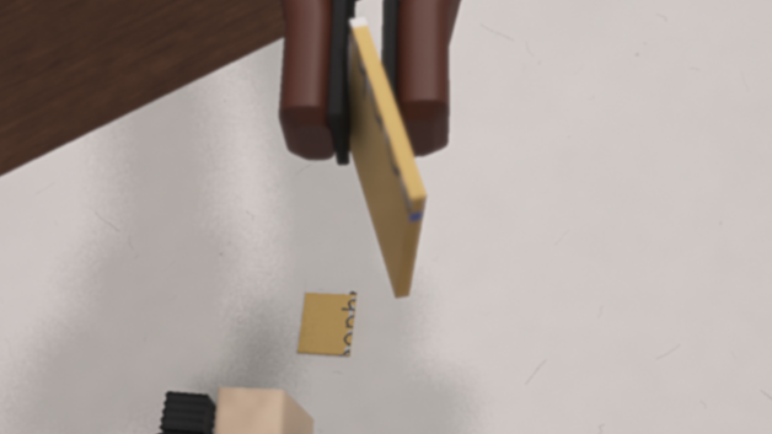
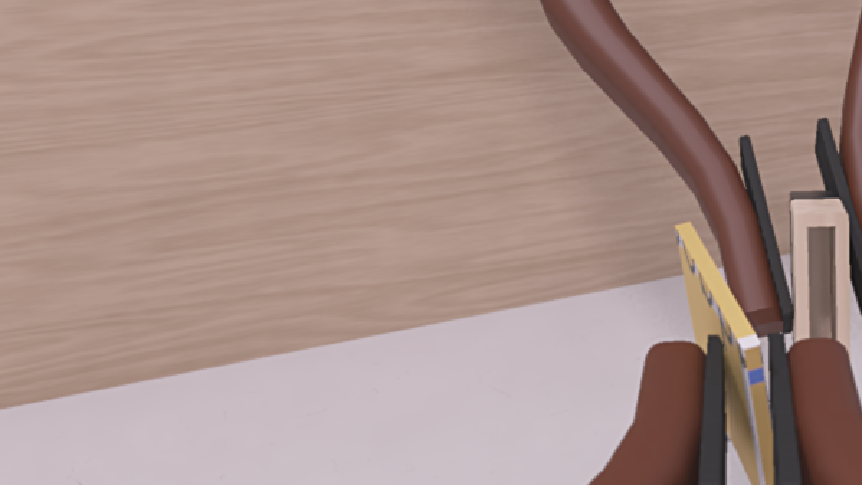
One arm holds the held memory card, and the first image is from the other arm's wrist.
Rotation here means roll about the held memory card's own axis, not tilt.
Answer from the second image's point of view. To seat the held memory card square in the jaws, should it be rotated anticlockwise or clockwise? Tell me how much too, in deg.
Clockwise, 6.3 degrees
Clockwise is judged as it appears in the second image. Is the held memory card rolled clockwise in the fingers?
No
